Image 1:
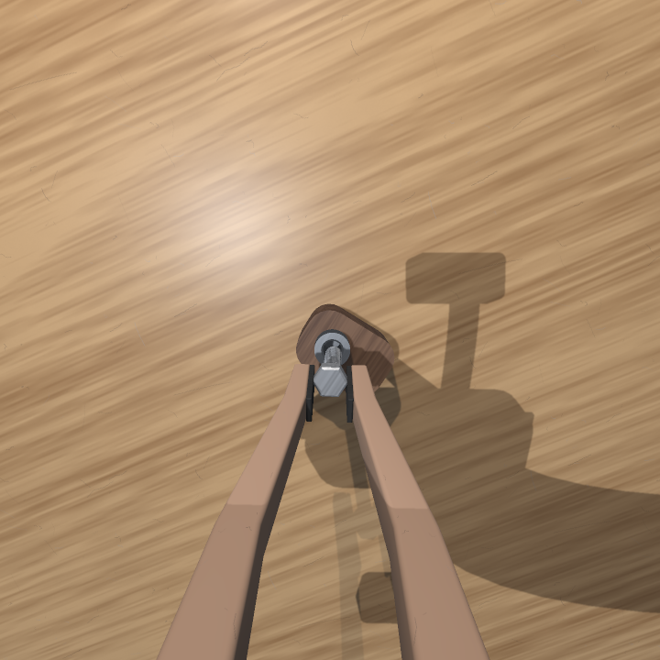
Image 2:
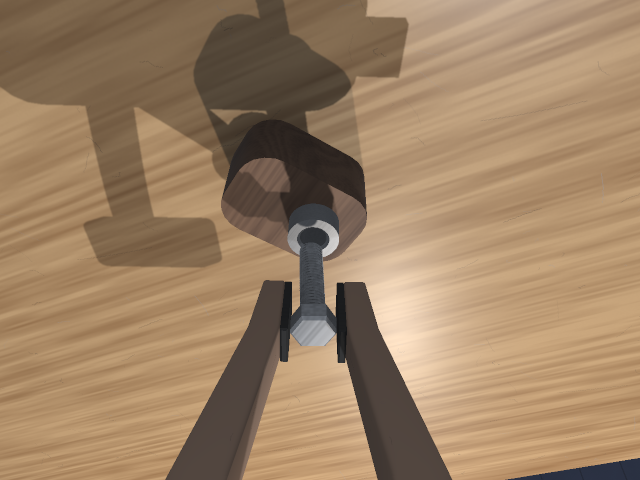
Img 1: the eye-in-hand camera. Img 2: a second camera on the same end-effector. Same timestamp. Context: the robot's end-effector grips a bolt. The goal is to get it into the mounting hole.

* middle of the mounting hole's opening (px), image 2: (313, 239)
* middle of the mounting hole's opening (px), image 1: (332, 350)
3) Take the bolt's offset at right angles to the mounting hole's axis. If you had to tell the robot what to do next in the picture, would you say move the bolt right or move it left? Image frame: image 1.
I'd say move it left.
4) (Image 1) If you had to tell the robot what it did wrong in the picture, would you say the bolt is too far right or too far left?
I'd say it's too far right.
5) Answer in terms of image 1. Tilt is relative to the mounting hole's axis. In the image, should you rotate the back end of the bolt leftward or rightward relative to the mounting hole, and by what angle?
Rightward, 3°
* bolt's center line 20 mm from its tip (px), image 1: (331, 367)
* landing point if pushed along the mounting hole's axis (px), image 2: (311, 239)
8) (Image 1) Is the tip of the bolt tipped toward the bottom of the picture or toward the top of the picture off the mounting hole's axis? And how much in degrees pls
up, 3°
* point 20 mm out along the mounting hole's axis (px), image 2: (311, 280)
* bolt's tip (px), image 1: (333, 353)
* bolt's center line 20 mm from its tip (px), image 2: (312, 291)
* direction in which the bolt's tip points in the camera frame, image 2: [-0.02, -0.61, 0.80]
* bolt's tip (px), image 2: (310, 250)
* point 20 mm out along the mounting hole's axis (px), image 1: (332, 361)
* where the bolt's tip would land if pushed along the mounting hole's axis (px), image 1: (333, 350)
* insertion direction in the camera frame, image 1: [-0.01, -0.19, 0.98]
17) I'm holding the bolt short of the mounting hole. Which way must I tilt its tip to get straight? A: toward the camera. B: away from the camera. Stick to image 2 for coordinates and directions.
A
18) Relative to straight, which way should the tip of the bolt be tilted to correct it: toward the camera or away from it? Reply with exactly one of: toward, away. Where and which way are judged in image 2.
toward
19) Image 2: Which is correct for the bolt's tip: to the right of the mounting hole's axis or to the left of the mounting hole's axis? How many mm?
left, 1 mm
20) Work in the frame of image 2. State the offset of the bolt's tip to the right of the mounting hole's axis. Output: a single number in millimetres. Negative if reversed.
-1
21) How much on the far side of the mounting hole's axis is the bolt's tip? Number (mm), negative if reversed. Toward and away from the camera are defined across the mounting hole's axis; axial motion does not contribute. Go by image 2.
0
